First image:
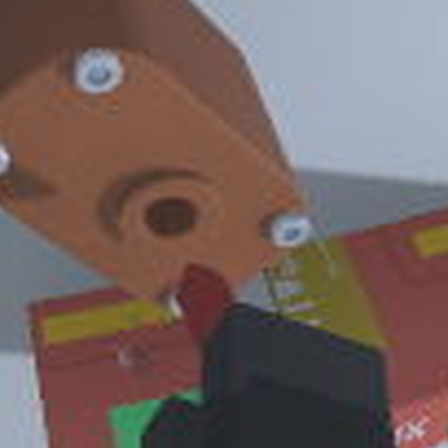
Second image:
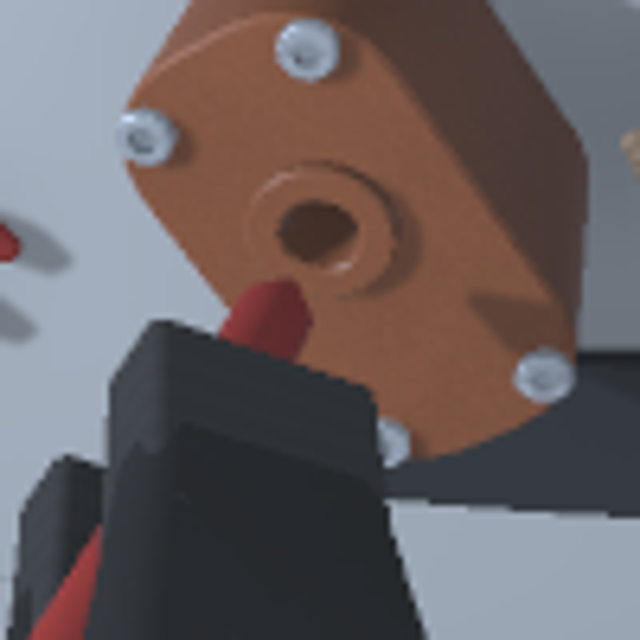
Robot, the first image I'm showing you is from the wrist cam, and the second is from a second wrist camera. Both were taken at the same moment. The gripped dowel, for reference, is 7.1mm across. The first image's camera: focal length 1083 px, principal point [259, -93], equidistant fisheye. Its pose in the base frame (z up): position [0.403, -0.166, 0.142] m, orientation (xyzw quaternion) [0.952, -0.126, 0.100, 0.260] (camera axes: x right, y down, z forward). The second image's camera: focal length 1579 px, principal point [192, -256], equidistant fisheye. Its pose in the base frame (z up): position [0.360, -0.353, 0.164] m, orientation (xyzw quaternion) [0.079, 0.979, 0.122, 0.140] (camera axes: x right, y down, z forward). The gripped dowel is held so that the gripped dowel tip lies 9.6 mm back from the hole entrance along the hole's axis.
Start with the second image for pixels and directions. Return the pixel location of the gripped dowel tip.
[288, 288]
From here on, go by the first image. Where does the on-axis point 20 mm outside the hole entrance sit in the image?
[201, 328]
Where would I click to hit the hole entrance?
[169, 219]
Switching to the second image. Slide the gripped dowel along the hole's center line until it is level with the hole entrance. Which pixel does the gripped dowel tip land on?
[309, 232]
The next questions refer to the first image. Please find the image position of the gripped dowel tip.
[192, 269]
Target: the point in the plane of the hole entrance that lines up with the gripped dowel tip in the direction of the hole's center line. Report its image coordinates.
[177, 219]
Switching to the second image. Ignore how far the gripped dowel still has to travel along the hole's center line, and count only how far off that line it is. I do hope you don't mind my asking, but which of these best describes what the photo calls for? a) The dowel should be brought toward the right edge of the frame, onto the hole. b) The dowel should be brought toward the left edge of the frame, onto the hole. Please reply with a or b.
a
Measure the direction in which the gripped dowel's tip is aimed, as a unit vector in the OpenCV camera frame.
[0.35, -0.28, 0.89]
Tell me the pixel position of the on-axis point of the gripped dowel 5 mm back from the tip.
[271, 320]
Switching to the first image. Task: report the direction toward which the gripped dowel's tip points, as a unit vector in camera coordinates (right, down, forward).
[-0.35, -0.43, 0.83]
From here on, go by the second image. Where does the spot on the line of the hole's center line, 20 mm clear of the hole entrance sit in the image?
[276, 360]
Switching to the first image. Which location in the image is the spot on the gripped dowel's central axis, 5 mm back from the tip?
[204, 295]
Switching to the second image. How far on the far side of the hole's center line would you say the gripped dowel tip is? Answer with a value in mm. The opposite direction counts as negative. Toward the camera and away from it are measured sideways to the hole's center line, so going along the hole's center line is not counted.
0.0
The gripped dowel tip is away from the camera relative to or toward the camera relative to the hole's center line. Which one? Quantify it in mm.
0.0 mm
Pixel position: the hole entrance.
[320, 237]
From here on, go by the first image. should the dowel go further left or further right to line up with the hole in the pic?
further left
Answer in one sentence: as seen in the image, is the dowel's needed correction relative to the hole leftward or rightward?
Its needed correction is leftward.
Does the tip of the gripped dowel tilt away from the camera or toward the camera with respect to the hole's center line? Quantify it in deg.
0.7 degrees away
